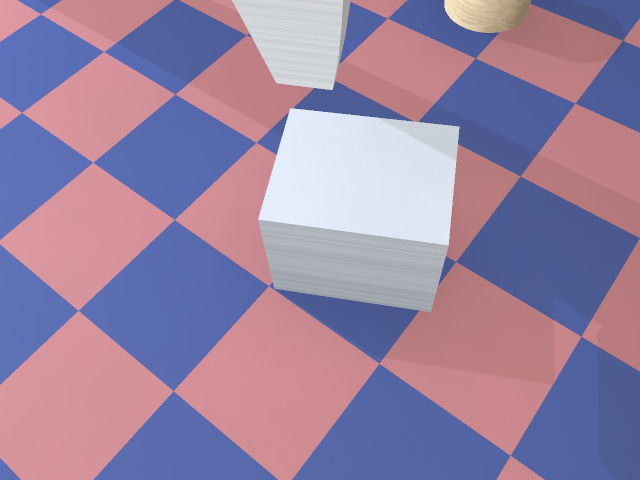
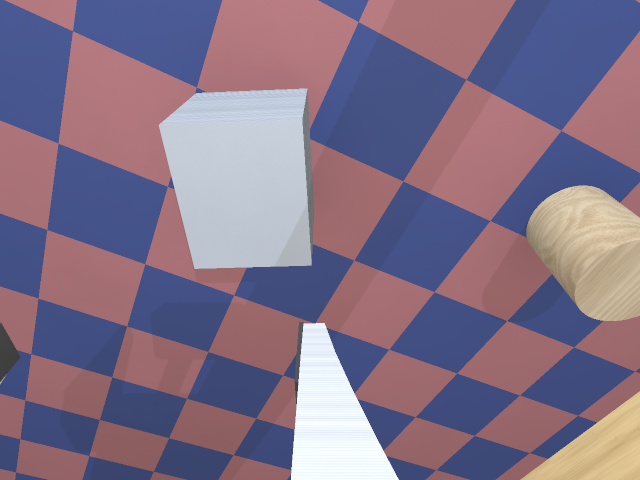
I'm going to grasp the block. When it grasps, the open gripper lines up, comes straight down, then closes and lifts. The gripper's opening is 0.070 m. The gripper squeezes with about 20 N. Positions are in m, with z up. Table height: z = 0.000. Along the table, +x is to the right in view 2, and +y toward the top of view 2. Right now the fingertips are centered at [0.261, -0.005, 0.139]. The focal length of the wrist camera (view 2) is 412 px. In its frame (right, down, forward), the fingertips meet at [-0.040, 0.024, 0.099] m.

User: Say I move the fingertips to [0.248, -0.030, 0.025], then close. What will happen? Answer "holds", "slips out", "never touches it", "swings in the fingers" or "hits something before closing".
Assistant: hits something before closing
